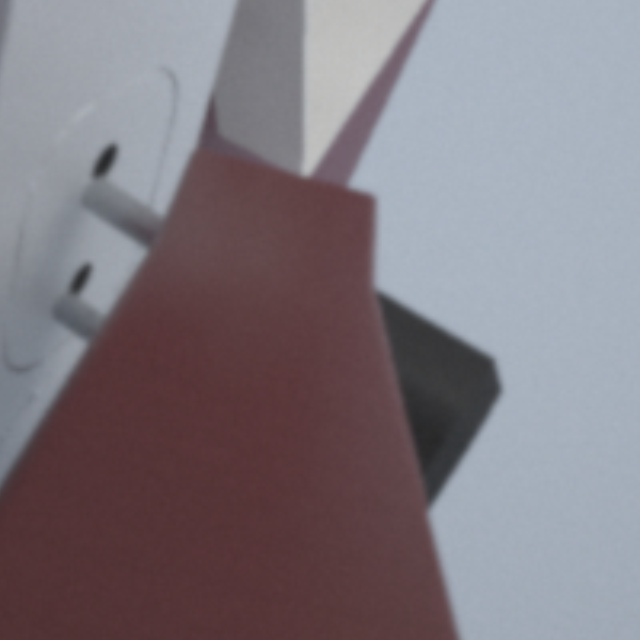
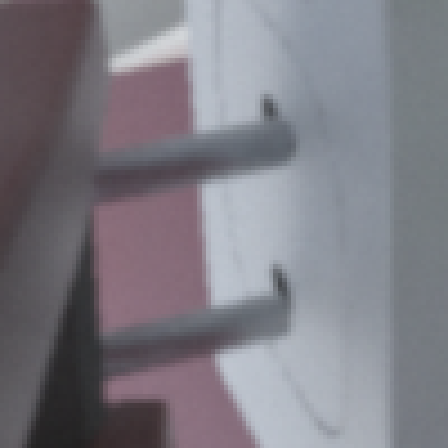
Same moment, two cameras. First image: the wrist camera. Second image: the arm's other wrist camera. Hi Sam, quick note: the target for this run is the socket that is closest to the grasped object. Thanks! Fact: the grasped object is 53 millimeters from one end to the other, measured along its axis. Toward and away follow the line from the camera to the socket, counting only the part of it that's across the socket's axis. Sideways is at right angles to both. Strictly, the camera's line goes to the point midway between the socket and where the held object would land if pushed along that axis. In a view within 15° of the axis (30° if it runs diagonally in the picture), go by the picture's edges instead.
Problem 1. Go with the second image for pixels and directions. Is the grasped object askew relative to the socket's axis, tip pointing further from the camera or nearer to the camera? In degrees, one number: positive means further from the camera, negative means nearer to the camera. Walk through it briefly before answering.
If it were straight, the grasped object would be seen about 75° from end-on
It's seen about 71° from end-on
Its rear end leans 75 - 71 = 4° nearer to the camera, so its tip points further from the camera
Answer: 4
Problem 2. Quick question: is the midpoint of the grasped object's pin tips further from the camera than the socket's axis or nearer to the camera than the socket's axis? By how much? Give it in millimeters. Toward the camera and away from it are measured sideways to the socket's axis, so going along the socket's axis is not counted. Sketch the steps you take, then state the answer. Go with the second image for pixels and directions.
The second image: tip at (286, 230), socket at (277, 210)
The first image: tip at (74, 249), socket at (91, 223)
Let g be the gap along the axis, d the offset away from the second image's camera, and s the offset downward in the second image
s ≈ 1.9 mm
In the second image it looks -0.3 mm out along the axis: 0.97 g + 0.26 d = -0.3
In the first image it looks 3.8 mm across the axis (down is positive): -0.98 d - 0.21 s = 3.8
Solving: g = 0.8 mm, d = -4.3 mm
Answer: nearer, 4.3 mm
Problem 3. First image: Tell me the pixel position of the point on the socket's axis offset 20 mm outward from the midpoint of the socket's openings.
(224, 299)
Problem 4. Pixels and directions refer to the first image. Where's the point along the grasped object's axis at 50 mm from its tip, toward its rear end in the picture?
(421, 473)
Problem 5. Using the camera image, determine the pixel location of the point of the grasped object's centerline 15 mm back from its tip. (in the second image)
(125, 266)
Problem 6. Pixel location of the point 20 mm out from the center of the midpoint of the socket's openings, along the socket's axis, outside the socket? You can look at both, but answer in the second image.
(66, 261)
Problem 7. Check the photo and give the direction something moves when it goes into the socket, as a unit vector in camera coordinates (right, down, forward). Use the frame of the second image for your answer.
[0.94, -0.18, 0.30]
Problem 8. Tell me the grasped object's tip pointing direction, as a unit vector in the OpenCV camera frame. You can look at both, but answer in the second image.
[0.93, -0.13, 0.35]
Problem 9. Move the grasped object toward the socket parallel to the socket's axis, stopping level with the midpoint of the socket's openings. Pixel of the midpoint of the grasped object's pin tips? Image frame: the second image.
(295, 227)
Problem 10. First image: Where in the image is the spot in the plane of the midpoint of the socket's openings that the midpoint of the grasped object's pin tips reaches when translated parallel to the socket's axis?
(69, 246)
